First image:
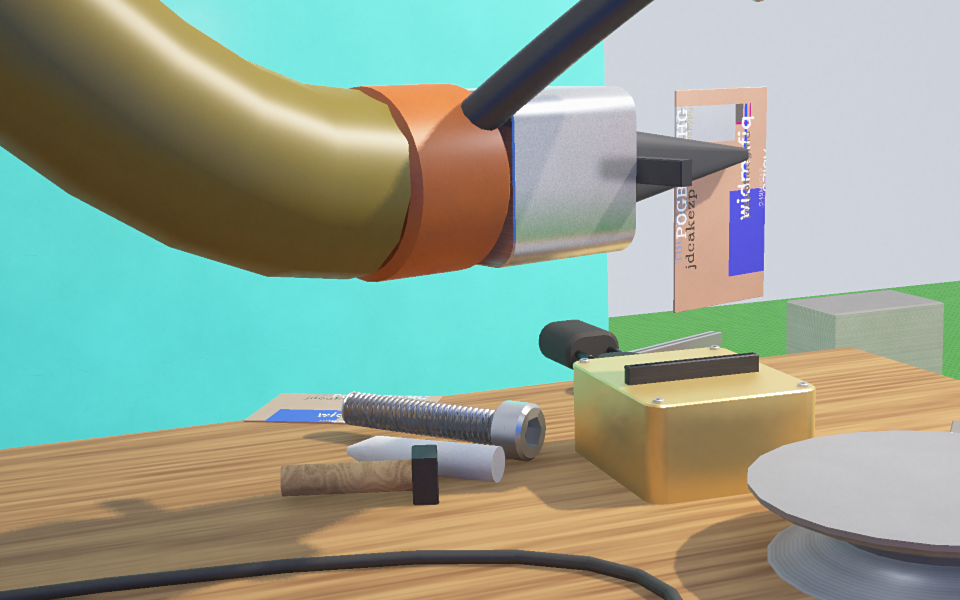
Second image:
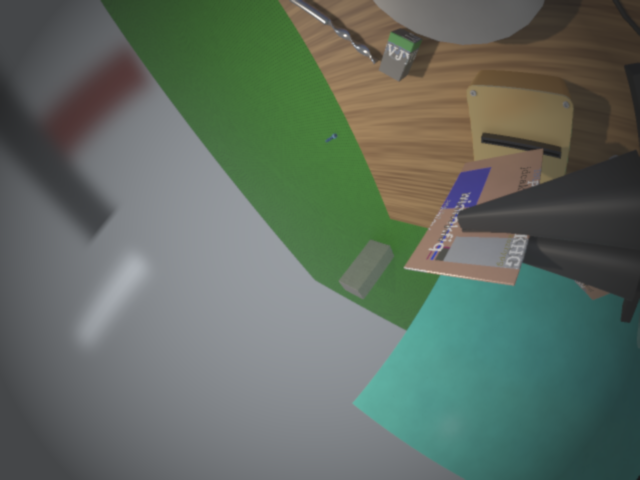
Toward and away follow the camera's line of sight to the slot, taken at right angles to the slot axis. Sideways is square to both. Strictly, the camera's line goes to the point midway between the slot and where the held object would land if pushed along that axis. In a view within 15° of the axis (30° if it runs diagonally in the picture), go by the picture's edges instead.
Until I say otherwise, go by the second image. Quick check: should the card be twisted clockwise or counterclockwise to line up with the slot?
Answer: clockwise
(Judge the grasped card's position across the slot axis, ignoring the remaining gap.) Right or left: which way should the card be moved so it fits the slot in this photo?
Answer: right
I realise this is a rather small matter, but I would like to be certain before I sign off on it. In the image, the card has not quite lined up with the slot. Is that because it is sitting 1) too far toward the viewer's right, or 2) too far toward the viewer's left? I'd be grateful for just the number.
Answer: 2
